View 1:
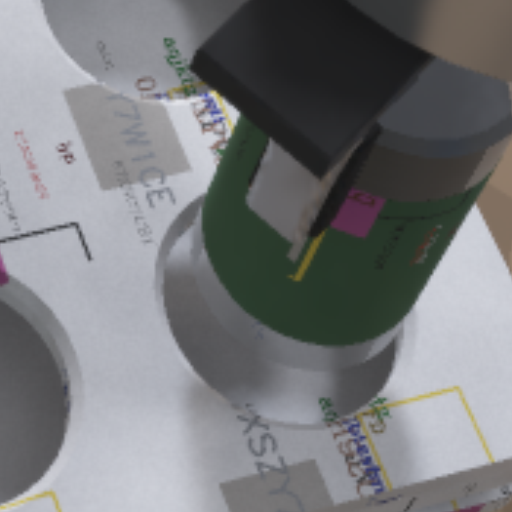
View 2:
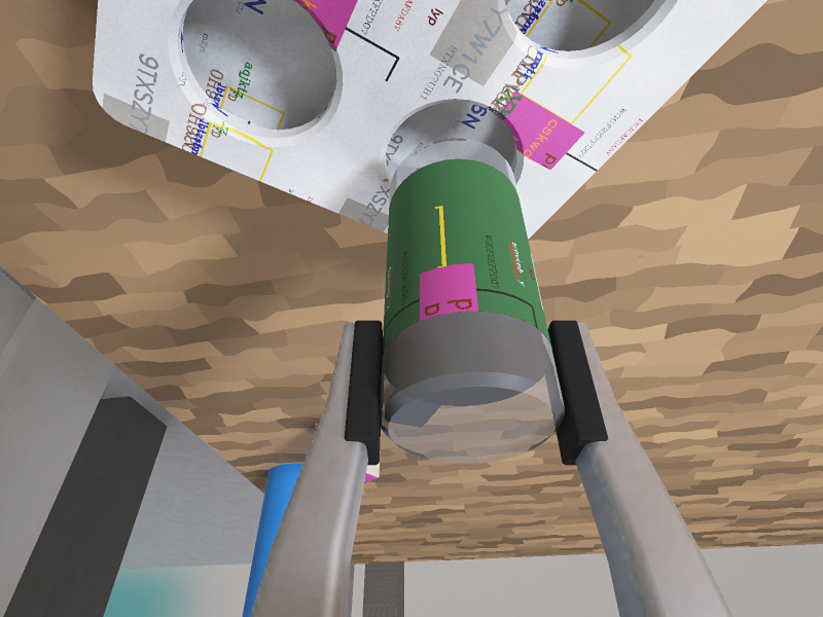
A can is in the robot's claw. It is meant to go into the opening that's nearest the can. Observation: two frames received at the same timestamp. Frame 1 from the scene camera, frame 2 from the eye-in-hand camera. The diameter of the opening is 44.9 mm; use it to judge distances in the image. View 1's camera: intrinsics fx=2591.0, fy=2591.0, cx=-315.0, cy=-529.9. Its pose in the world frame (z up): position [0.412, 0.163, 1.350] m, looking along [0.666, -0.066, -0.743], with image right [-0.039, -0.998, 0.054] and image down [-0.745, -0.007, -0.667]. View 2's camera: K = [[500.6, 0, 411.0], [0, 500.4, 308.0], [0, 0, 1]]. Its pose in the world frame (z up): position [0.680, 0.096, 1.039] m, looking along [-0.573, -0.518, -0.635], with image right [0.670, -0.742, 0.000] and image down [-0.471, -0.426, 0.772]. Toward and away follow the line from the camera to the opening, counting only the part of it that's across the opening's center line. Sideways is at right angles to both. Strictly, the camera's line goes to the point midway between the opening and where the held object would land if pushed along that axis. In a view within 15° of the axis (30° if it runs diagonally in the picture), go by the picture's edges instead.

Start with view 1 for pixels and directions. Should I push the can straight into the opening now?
Yes. It's lined up and straight, so slide it straight in.
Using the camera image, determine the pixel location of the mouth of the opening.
(285, 300)
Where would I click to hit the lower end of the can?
(297, 269)
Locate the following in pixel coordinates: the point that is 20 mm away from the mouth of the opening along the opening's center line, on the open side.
(310, 252)
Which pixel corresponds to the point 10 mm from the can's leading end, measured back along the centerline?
(310, 244)
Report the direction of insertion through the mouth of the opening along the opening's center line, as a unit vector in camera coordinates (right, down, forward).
[-0.05, 0.67, 0.74]
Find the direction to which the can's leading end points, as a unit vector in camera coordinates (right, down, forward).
[-0.05, 0.67, 0.74]
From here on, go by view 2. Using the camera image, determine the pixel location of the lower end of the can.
(451, 190)
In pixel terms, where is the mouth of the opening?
(450, 167)
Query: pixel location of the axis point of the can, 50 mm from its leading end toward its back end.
(461, 309)
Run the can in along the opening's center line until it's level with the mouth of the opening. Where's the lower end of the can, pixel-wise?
(449, 166)
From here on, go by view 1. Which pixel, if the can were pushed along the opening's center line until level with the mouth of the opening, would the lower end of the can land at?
(281, 299)
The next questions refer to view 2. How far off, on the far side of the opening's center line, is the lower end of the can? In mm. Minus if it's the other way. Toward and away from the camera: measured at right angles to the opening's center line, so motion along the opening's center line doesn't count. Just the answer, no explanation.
-1
